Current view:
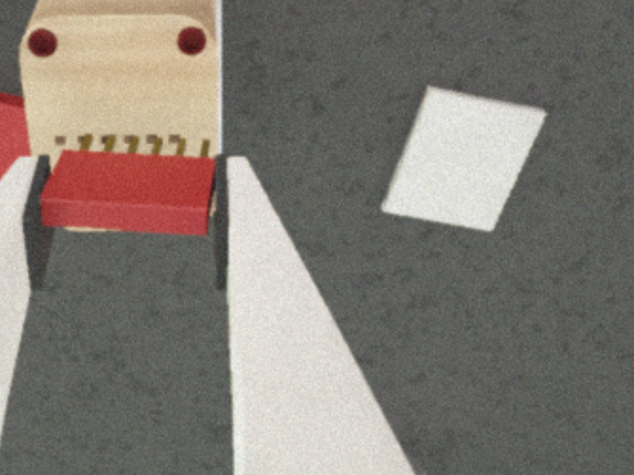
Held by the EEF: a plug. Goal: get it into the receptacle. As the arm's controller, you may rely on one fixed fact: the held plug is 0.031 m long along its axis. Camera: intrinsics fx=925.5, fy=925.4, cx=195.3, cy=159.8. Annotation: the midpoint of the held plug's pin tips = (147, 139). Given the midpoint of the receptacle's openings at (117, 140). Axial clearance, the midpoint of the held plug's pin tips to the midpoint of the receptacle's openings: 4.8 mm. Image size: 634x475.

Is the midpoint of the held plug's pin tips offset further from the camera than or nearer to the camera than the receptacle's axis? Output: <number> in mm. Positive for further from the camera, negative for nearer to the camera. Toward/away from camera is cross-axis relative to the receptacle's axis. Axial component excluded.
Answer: -3.9
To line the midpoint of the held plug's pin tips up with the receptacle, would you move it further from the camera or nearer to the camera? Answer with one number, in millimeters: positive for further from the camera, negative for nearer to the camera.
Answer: +3.9
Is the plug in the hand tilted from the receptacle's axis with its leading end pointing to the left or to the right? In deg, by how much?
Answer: right, 6°
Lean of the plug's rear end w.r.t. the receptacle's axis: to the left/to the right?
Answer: left
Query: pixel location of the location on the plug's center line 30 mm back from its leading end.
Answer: (123, 216)
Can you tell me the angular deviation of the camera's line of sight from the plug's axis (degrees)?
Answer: 30°
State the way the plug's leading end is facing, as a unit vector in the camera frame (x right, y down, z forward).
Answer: [0.11, -0.50, 0.86]
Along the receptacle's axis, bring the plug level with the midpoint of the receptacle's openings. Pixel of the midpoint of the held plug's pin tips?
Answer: (148, 128)
